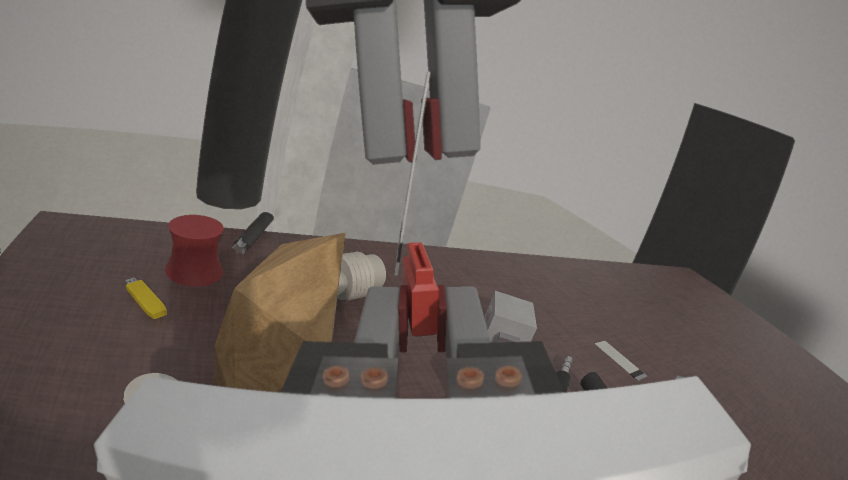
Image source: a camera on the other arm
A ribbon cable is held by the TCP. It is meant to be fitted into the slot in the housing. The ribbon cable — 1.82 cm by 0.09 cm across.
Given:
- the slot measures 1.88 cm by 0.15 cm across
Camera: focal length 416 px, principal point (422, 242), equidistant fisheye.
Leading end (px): (397, 262)
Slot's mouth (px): (419, 254)
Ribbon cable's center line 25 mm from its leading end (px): (410, 181)
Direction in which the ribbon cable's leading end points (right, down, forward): [-0.16, 0.92, 0.36]
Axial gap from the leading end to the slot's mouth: 1.6 mm
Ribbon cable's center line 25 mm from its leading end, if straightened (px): (395, 180)
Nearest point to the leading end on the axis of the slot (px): (419, 250)
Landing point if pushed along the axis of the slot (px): (397, 267)
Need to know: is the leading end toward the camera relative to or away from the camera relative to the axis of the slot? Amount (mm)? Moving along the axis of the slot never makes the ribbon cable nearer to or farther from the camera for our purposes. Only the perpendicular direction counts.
9.3 mm toward
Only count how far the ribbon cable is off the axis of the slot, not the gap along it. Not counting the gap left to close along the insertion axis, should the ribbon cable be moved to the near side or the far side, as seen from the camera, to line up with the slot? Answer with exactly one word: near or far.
far
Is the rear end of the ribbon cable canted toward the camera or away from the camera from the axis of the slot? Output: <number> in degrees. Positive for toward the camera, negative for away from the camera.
0
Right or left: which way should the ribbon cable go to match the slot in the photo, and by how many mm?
Right, 6.9 mm
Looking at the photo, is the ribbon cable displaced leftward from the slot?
Yes
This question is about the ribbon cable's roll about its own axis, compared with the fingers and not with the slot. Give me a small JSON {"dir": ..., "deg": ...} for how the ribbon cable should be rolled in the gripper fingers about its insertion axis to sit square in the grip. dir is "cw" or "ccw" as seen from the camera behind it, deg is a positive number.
{"dir": "ccw", "deg": 8}
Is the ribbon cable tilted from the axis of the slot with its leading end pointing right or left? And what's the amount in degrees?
9° left
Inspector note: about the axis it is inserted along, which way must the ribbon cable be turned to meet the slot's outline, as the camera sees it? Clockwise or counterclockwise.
counterclockwise
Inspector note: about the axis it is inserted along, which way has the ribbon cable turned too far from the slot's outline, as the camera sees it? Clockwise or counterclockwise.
clockwise
